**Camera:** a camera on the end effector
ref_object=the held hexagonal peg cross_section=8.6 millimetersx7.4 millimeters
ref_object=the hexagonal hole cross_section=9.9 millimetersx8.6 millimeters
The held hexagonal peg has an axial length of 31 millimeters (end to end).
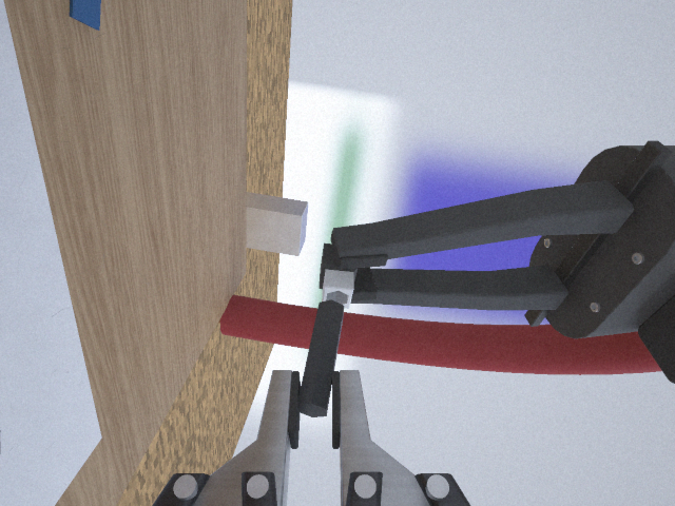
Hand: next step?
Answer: Tilt the held hexagonal peg's rear end 7° to the right and 2° toward the viewer, pivoting on its tip. Twist it 6° clockwise, as seen from its rear end. Move the held hexagonal peg 1.8 mm to the right and 33.4 mm away from the viewer. Then guide it straight in.

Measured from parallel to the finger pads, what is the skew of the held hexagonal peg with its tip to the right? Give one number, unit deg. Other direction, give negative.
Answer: 9
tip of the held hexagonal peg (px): [331, 308]
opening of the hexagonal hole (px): [337, 298]
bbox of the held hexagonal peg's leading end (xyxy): [319, 299, 344, 316]
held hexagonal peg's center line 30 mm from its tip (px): [312, 405]
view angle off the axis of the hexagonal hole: 51°
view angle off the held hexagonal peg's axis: 55°
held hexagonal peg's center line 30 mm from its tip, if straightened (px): [327, 405]
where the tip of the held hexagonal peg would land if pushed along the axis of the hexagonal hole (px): [334, 237]
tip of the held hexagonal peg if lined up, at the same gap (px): [335, 367]
